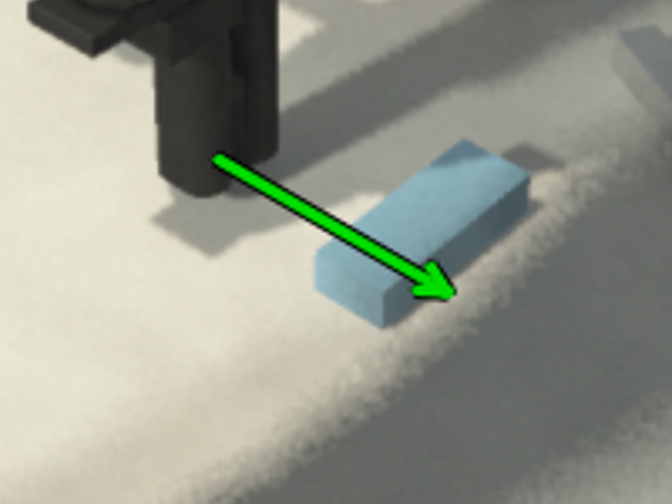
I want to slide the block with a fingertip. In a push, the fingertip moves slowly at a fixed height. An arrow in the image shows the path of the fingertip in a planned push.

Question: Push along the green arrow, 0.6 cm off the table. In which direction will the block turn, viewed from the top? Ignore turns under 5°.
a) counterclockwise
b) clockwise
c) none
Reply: a
